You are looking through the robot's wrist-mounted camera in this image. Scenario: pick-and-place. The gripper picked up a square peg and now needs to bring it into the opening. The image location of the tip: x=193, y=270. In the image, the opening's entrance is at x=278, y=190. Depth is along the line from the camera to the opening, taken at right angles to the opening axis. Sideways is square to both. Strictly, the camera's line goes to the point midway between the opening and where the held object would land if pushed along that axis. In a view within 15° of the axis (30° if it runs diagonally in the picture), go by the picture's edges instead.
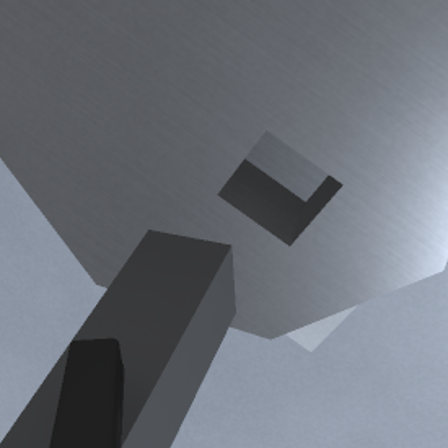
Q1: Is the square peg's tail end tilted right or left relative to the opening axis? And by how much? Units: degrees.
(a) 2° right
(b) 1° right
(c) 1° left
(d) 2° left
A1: d
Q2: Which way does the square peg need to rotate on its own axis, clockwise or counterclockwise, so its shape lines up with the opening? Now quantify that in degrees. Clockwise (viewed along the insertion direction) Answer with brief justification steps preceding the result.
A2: Across its tip, its midline runs from x=153, y=262 to x=234, y=278
Matched to the opening, that would run from x=158, y=245 to x=229, y=295
So it's rolled about 33° counterclockwise
Answer: 33° clockwise
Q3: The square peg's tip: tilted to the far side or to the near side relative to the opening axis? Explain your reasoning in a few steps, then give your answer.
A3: If it were straight, the square peg would be seen about 36° from end-on
It's seen about 46° from end-on
Its tail end leans 46 - 36 = 10° to the far side, so its tip points to the near side
Answer: near side
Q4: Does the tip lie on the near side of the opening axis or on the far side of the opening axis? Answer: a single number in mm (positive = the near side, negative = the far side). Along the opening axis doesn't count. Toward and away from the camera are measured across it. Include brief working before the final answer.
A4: Tip at x=193, y=270, opening at x=278, y=190
Gap along the axis ≈ 10.0 mm
Pushed straight in, it lands at x=213, y=233
Its miss has a component of 67.1 px to the far side
Scale that way ≈ 6.25 px/mm
Offset = 67.1 / 6.25 = 10.7 mm
Answer: -10.7
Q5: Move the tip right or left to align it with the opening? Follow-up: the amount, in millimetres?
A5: 5.4 mm right
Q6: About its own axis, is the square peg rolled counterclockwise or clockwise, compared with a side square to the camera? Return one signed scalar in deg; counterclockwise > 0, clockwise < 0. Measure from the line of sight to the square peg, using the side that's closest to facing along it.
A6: 27
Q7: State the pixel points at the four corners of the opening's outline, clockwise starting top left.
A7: x=266, y=129, x=343, y=184, x=289, y=246, x=217, y=194
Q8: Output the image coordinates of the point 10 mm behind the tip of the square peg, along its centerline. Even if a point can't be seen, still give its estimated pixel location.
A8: x=163, y=322
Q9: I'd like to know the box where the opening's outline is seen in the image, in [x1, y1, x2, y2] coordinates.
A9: [217, 129, 343, 246]
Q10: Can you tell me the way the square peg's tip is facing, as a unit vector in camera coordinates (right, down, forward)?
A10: [0.36, -0.53, 0.77]
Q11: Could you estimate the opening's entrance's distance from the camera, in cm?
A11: 10.8 cm
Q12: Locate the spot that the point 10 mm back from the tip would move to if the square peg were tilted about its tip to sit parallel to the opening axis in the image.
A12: x=169, y=314
